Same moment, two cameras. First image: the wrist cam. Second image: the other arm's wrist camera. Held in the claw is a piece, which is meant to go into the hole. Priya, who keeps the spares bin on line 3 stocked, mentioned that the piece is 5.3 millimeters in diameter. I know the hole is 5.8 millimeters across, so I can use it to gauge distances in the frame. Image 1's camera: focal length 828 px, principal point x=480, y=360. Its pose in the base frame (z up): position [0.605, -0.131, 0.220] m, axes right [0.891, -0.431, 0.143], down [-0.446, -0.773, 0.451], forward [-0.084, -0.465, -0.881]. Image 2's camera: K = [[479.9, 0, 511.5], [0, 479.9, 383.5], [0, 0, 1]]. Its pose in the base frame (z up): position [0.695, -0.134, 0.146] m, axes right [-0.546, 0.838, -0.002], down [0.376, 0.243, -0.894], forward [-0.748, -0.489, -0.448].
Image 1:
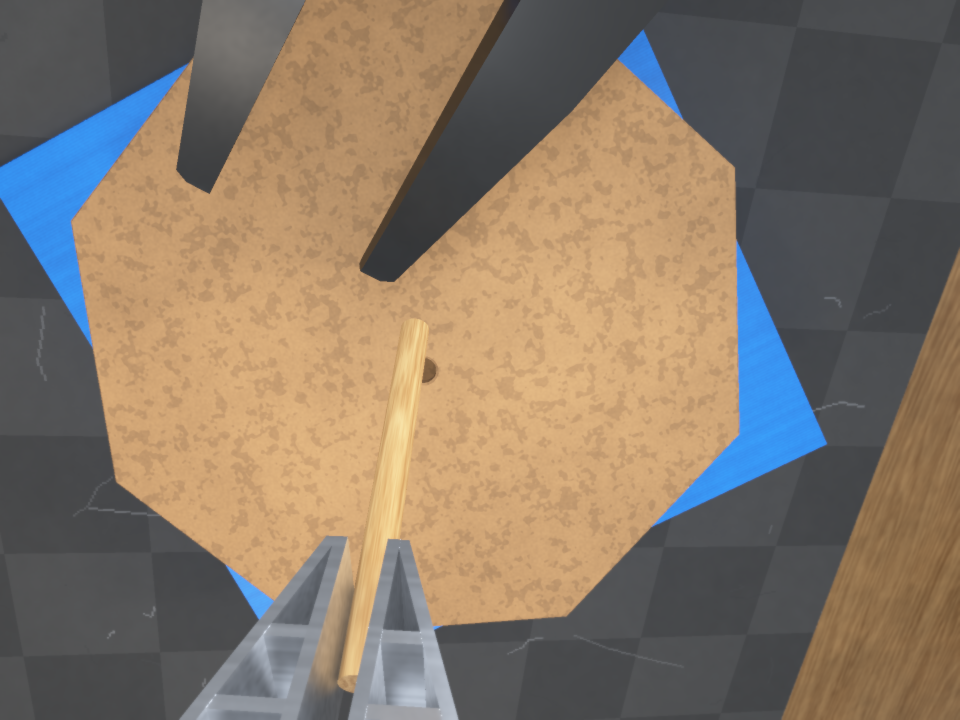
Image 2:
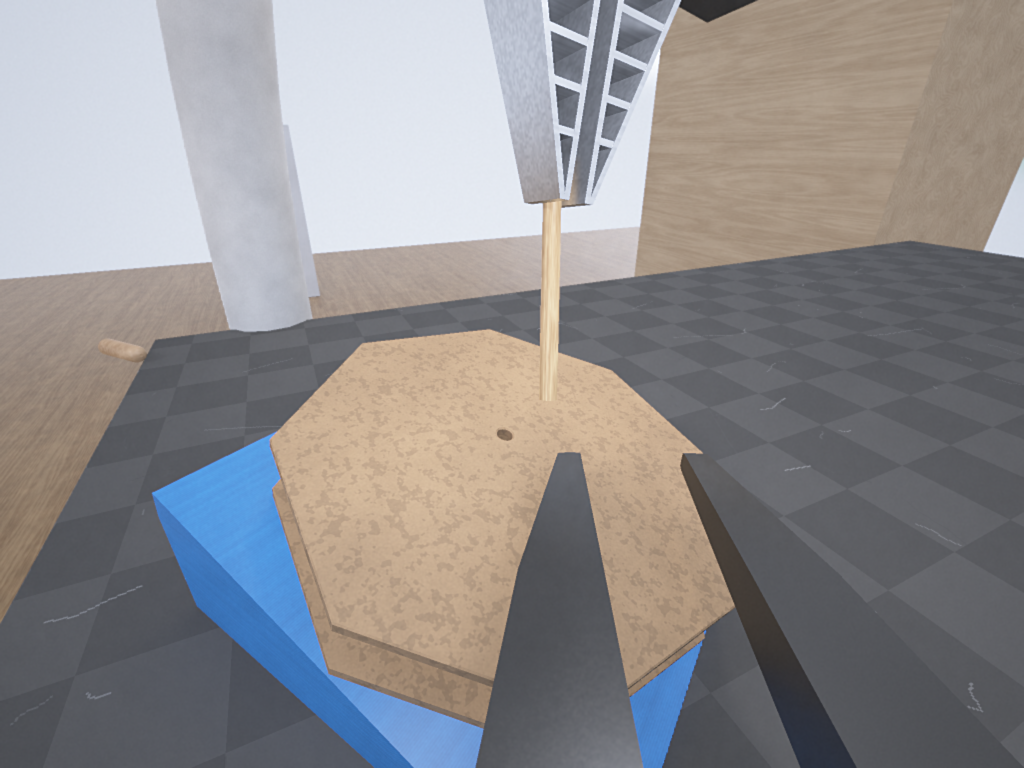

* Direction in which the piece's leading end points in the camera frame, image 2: [-0.01, 0.99, 0.12]
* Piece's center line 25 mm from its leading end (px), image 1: x=399, y=428
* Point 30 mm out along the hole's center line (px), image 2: x=528, y=364
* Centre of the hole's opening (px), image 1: x=423, y=370
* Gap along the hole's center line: 28 mm
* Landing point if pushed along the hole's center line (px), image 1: x=423, y=309
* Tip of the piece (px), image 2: x=548, y=399
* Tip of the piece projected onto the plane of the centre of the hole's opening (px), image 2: x=523, y=462
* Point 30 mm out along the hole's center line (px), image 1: x=413, y=404
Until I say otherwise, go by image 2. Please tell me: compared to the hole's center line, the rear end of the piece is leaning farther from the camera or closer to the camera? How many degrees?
27 deg farther
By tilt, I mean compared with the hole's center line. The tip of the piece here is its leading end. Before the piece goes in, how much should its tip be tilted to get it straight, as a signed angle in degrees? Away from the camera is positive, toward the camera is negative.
+27°
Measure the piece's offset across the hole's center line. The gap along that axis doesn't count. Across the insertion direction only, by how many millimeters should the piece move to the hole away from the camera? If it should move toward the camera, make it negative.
+10 mm
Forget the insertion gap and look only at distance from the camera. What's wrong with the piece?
Too close to the camera.
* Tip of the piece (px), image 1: x=415, y=329
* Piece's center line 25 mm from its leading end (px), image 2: x=549, y=314
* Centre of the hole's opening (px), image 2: x=505, y=433
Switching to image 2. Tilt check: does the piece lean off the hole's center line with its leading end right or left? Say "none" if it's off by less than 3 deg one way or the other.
Right
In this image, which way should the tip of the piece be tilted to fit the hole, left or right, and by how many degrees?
Left, 19 degrees
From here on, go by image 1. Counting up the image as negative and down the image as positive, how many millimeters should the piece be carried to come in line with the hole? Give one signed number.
+14 mm
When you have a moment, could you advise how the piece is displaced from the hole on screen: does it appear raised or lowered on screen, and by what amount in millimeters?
Raised, 14 mm
